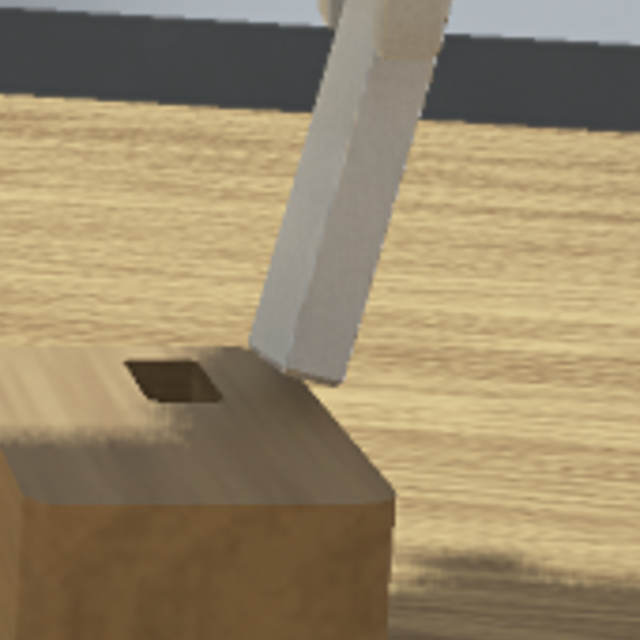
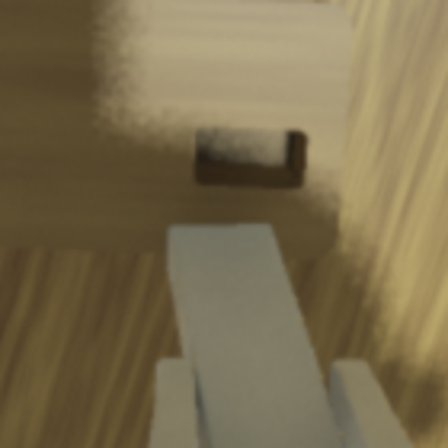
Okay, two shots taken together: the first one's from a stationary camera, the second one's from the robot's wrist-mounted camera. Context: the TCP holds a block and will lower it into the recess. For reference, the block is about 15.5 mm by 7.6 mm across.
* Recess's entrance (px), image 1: (172, 380)
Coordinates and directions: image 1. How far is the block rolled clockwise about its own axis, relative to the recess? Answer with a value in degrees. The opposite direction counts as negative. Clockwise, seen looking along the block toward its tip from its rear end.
-2
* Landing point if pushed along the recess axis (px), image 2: (218, 240)
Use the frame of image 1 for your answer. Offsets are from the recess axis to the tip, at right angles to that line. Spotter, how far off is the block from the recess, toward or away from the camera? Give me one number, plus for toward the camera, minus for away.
+1 mm
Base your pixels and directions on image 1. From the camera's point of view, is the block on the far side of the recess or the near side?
The near side
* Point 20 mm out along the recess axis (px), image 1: (182, 212)
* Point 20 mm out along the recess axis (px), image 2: (258, 181)
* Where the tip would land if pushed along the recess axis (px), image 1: (291, 391)
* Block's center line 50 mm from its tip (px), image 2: (267, 439)
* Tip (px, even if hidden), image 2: (218, 244)
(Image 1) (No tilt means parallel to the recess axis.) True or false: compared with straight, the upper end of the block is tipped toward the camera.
False
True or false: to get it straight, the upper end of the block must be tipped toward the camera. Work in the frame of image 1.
True
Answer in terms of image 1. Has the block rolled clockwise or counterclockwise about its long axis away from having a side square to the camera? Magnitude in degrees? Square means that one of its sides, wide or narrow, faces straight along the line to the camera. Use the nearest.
Counterclockwise, 19°
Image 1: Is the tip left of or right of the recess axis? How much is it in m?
Right, 0.014 m
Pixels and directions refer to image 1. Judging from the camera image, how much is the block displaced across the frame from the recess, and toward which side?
14 mm toward the right
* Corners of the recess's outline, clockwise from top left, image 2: (196, 125), (308, 130), (305, 189), (193, 184)
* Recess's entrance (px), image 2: (250, 157)
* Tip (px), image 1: (292, 370)
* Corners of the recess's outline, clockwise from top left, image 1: (121, 359), (196, 359), (227, 402), (148, 402)
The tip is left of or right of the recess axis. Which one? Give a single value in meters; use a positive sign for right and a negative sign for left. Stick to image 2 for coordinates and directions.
-0.005
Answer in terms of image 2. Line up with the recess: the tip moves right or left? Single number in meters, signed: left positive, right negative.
-0.005
